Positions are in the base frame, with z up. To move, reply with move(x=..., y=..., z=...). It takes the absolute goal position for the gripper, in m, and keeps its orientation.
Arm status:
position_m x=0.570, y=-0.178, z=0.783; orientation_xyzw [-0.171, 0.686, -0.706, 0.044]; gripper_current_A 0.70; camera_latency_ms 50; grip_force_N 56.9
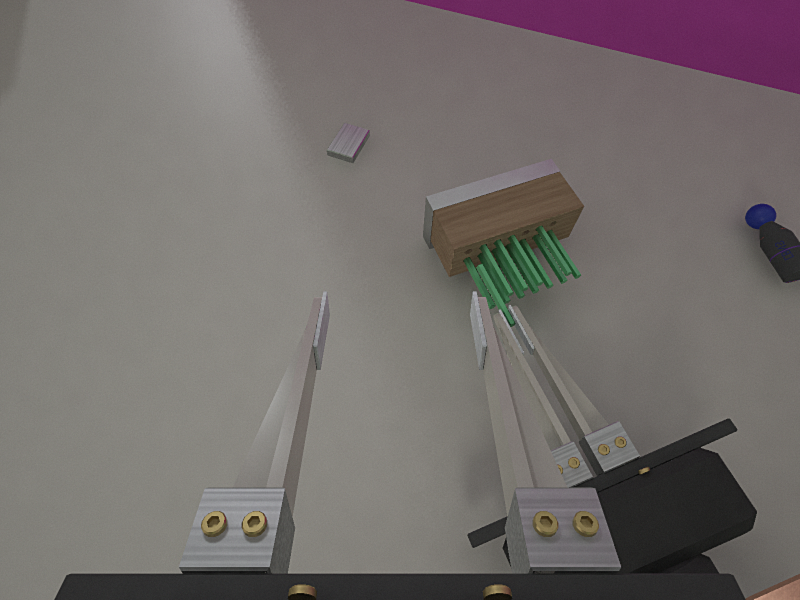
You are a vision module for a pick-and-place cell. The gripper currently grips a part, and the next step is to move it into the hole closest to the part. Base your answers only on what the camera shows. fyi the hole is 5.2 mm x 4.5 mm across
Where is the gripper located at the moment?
x=0.570, y=-0.178, z=0.783
